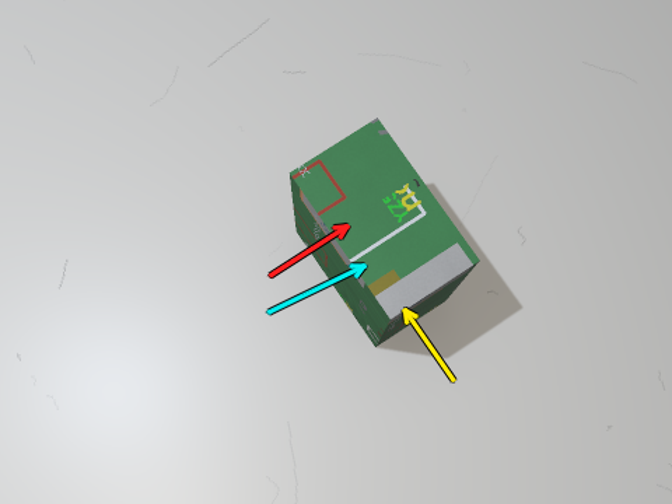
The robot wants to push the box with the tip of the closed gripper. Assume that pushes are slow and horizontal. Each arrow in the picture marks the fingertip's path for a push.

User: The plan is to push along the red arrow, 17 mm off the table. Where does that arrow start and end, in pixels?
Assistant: From (270, 275) to (346, 226)

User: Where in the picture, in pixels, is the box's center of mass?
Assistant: (376, 244)

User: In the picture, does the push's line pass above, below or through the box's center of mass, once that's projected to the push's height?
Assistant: Above it

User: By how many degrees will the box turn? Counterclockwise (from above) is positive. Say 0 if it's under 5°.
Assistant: -22
